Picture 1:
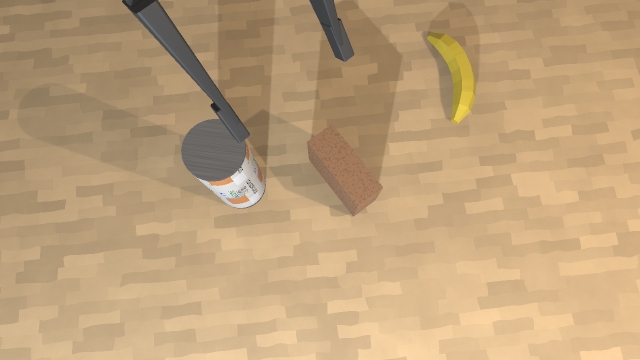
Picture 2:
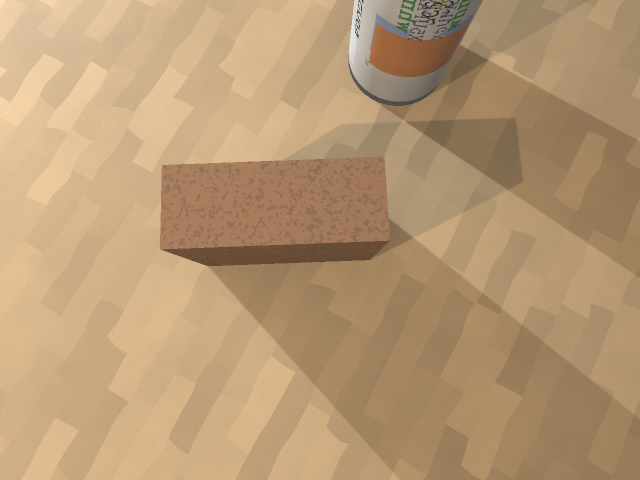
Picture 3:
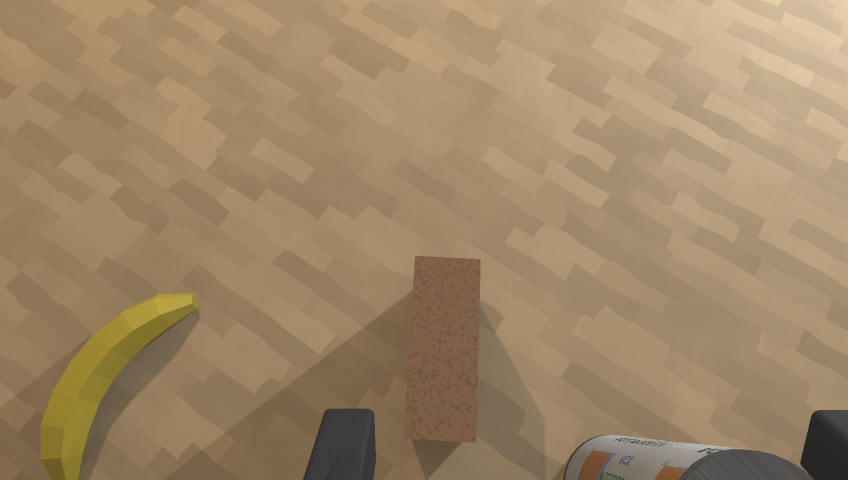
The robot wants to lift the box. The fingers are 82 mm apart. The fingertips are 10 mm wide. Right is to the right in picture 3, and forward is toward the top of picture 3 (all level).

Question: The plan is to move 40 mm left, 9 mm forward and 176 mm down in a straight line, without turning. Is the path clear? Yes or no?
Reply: Yes
